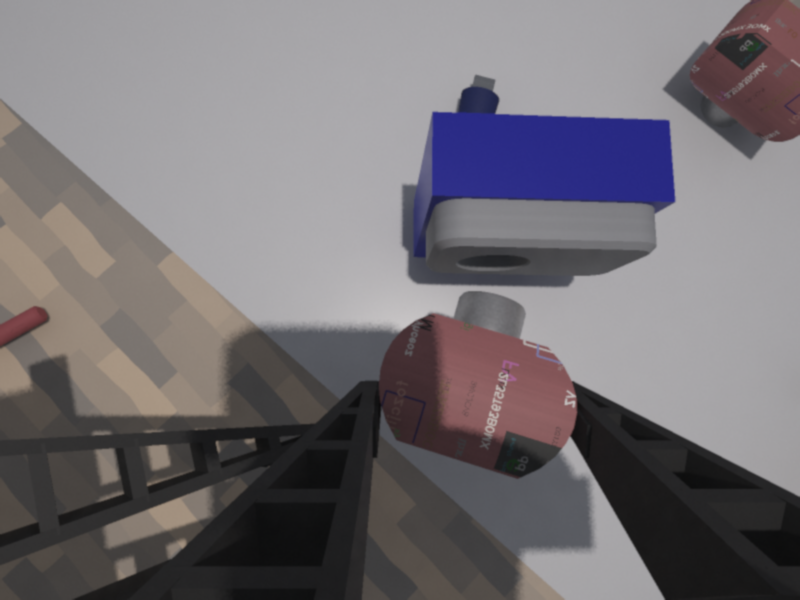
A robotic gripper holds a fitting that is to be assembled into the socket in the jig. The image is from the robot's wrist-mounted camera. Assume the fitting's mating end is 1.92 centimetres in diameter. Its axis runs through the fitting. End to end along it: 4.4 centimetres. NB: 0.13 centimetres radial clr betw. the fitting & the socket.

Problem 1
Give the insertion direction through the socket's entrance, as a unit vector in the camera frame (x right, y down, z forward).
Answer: [0.01, -0.99, 0.15]
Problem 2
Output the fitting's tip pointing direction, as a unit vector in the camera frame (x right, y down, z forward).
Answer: [0.29, -0.92, 0.26]
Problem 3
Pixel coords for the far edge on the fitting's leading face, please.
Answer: x=491, y=312
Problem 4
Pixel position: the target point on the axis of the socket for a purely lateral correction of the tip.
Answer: x=493, y=309
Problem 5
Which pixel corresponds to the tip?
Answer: x=492, y=303
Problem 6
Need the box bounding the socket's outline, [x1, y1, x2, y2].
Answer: [457, 255, 528, 270]
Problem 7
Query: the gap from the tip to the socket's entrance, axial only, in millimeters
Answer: 14.6 mm
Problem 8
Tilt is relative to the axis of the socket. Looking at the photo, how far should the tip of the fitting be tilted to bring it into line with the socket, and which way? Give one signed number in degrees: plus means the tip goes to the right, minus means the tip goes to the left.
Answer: -15°
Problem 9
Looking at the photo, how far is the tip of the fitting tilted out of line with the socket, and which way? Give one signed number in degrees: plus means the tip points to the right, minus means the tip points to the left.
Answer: 15°
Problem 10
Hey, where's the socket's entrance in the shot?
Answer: x=492, y=263
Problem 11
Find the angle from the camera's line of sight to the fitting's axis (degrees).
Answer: 72°
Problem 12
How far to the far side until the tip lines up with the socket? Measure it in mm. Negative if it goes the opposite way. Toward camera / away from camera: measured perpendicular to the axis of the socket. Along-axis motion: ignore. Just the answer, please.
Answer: 13.1
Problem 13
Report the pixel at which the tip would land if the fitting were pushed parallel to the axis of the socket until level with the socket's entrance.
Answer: x=491, y=253
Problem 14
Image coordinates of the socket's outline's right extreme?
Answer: x=528, y=262
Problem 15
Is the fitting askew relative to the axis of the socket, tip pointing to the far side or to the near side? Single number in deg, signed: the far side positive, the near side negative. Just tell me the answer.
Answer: 10
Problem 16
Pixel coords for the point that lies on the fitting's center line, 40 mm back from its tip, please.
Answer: x=455, y=443
